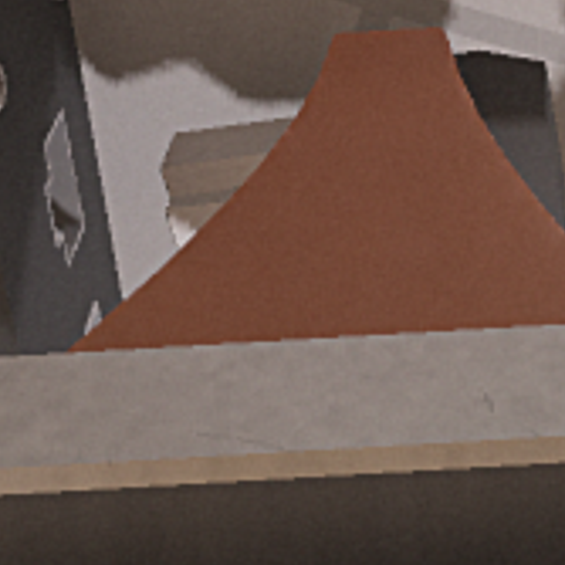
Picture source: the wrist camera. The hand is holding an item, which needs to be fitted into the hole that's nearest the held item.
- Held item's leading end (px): (182, 200)
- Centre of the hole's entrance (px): (64, 187)
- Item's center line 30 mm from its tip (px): (483, 160)
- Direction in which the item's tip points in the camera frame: [-0.98, 0.13, 0.14]
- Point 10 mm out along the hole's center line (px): (168, 181)
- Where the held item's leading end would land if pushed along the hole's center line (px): (72, 207)
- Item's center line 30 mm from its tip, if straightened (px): (487, 182)
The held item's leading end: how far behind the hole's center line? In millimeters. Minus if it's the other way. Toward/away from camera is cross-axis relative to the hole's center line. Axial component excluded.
2.3
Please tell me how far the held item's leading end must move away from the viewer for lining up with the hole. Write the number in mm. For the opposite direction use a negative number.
-2.3
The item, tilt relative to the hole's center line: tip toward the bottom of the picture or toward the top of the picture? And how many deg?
Down, 4 degrees
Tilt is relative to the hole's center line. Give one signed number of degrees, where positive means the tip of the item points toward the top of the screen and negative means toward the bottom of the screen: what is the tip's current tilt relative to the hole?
-4
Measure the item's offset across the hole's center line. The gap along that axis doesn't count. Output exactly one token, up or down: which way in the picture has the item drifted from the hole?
down
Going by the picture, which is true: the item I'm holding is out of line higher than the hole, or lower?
lower
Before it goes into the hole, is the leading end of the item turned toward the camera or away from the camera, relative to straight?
away
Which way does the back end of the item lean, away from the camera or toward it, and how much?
Toward the camera, 8 degrees.
